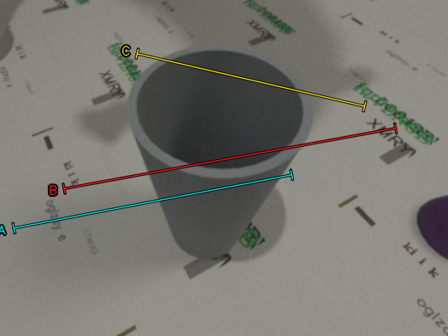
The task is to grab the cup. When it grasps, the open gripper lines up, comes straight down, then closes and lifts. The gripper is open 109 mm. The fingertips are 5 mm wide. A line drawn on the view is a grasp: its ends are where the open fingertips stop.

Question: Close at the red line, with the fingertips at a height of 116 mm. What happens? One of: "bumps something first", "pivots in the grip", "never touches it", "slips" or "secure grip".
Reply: never touches it
